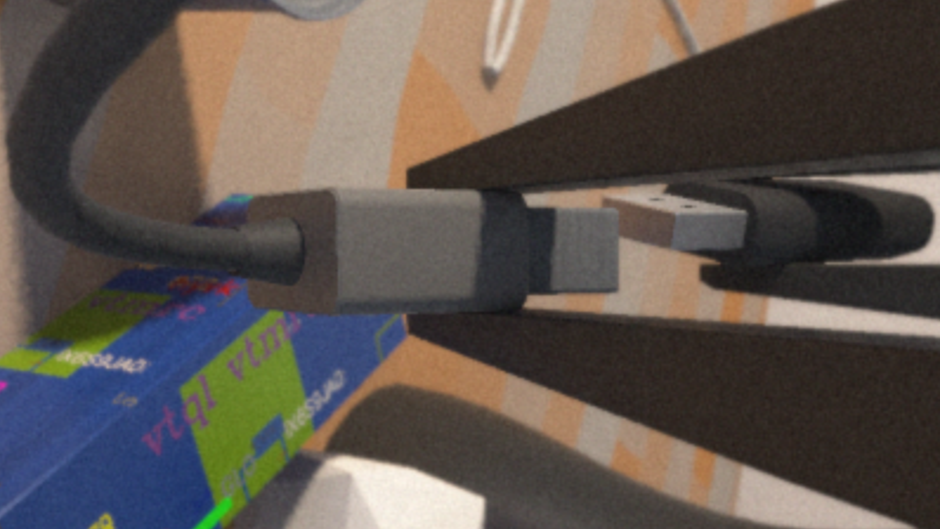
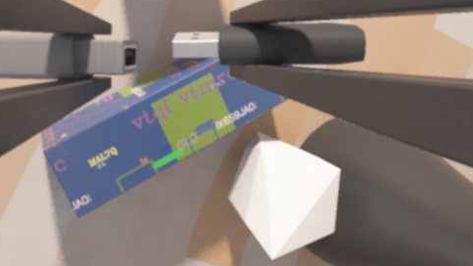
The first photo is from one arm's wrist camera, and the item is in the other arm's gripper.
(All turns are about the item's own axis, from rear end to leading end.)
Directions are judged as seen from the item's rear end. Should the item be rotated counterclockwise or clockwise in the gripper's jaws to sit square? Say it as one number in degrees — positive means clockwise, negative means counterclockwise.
11.9
